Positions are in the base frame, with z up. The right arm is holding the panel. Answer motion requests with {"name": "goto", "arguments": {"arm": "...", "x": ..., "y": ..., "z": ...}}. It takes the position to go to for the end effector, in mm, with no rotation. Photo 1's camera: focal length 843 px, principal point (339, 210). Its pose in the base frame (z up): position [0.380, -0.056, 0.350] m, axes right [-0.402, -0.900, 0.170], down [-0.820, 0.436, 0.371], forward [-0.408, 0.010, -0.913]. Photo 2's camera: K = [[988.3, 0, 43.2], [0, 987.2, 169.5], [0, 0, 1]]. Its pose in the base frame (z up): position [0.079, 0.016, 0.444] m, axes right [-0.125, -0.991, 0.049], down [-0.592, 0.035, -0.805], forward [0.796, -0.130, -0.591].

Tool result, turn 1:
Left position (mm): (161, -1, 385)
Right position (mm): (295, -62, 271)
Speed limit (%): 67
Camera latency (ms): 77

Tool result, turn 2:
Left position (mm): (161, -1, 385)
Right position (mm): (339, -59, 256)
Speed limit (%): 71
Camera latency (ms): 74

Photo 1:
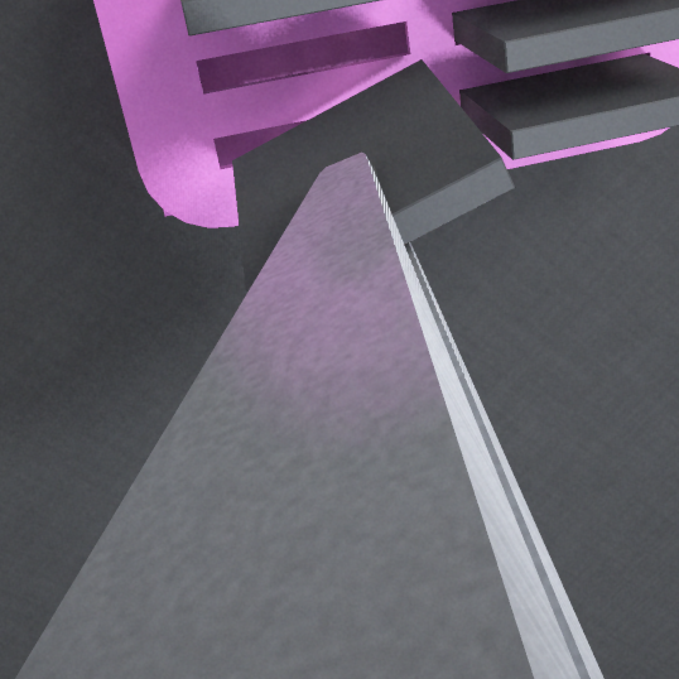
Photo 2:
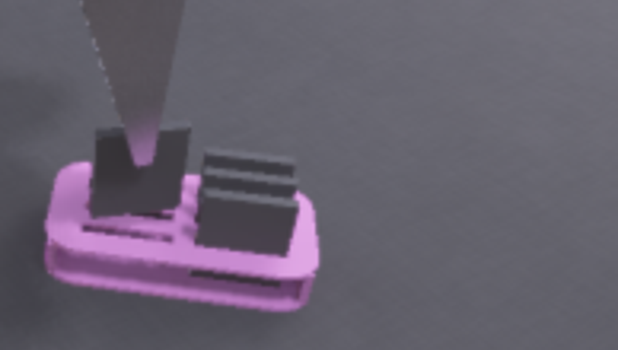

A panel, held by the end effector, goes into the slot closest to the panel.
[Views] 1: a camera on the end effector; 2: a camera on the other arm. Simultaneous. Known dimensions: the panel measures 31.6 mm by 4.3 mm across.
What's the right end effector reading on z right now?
256
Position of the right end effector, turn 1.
(295, -62, 271)
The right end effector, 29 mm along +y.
{"name": "goto", "arguments": {"arm": "right", "x": 339, "y": -30, "z": 256}}
